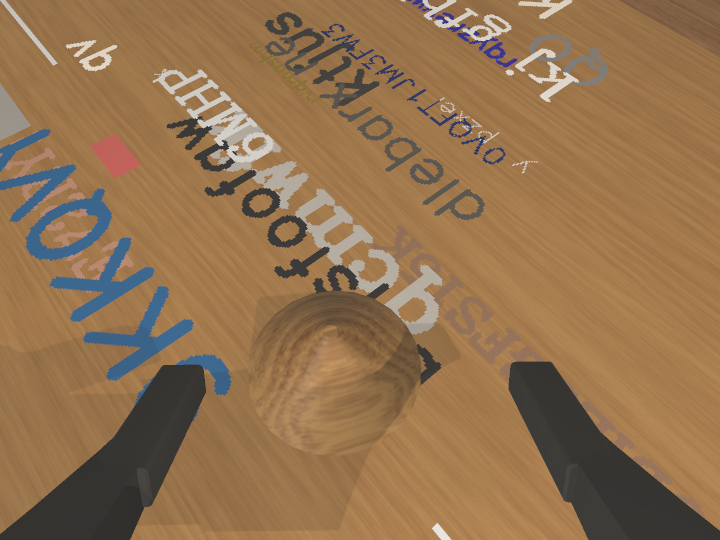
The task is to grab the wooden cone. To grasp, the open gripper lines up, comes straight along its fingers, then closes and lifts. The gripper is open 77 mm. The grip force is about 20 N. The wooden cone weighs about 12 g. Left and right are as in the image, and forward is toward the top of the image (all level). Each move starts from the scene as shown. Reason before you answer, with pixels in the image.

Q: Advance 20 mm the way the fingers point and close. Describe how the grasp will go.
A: Open fingertips: (223, 343) and (490, 340)
Their height above the table: 12 mm
Way in: clear.
The fingers overlap it by 13 mm from their tips.
They meet a corner or a slope.
That's too steep for friction to hold.
Answer: It slips out of the fingers as they lift.

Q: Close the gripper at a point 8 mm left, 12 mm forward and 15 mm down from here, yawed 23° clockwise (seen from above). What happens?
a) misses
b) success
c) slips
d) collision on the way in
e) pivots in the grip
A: Open fingertips: (213, 310) and (458, 405)
Their height above the table: 10 mm
Way in: clear.
The fingers overlap it by 12 mm from their tips.
They meet a corner or a slope.
That's too steep for friction to hold.
Answer: c
